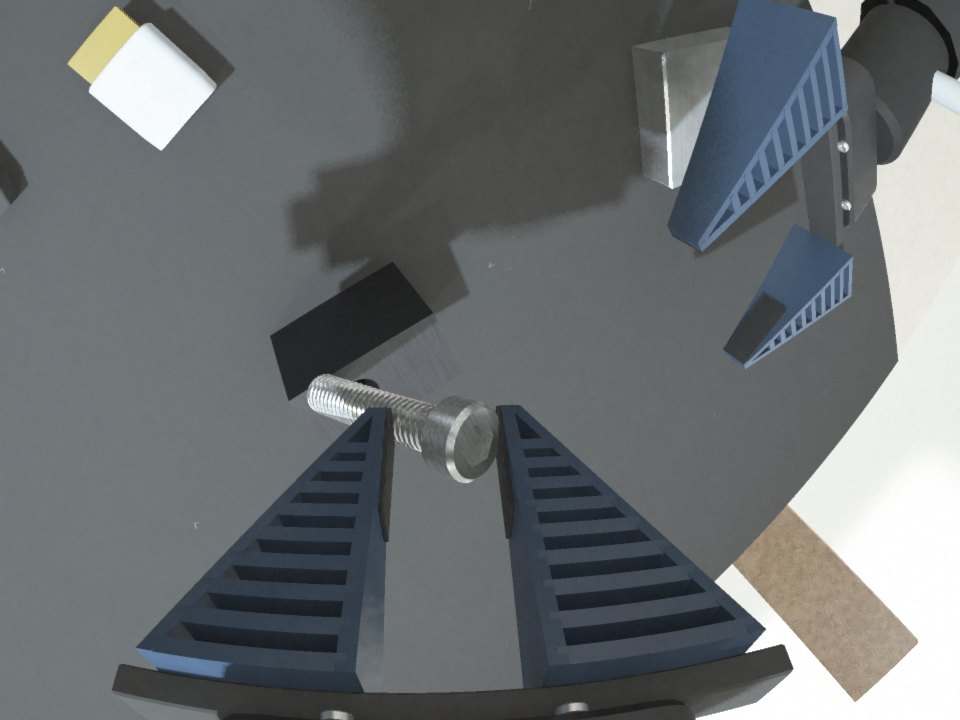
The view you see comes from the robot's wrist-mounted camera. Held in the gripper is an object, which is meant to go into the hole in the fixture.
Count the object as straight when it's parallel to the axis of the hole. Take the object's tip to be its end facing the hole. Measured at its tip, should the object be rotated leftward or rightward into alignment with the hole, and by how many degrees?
Rightward, 28°
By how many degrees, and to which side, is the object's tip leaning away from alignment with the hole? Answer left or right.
28 degrees, left
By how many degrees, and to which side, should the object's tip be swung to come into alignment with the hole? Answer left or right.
28 degrees, right
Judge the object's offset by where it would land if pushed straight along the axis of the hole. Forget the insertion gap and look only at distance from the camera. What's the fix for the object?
Move it away from the camera.
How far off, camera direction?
10.7 mm too close to the camera.
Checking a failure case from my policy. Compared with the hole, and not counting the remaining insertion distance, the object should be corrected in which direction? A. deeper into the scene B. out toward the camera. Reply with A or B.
A
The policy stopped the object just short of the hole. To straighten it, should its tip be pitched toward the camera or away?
Its tip should be pitched toward the camera.
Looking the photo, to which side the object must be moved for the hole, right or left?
Right
